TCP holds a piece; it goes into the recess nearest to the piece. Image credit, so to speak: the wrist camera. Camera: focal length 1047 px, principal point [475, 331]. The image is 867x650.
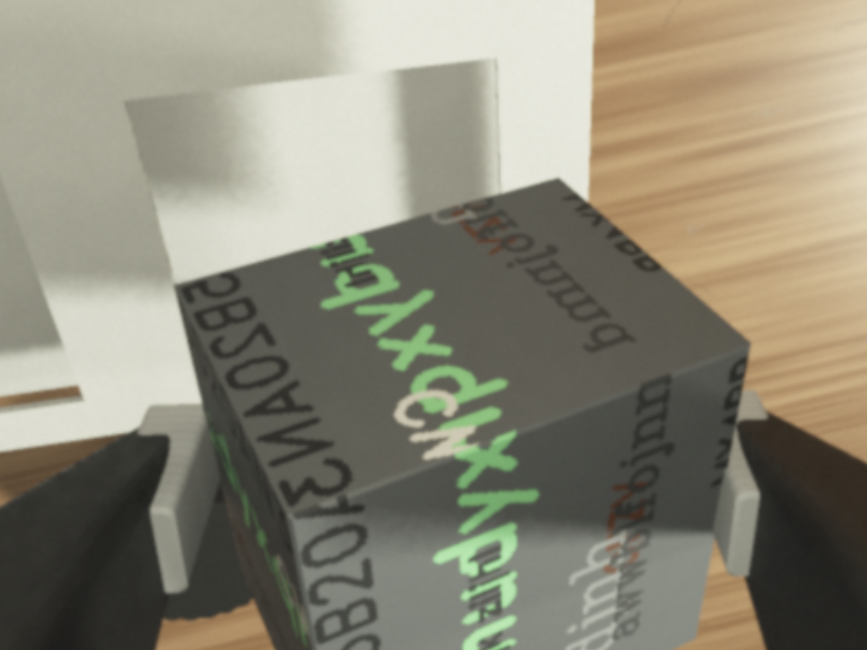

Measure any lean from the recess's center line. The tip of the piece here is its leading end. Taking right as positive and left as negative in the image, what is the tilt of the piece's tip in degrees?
-17°

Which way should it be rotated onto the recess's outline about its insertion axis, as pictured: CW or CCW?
CCW

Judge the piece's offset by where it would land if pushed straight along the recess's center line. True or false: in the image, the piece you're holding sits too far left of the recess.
False

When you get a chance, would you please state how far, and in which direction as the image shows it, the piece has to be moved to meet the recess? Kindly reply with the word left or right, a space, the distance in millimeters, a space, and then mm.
left 4.4 mm

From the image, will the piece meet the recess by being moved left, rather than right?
Yes

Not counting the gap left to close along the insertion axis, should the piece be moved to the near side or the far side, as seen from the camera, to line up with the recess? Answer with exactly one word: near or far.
near

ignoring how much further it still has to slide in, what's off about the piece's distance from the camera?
it's too far
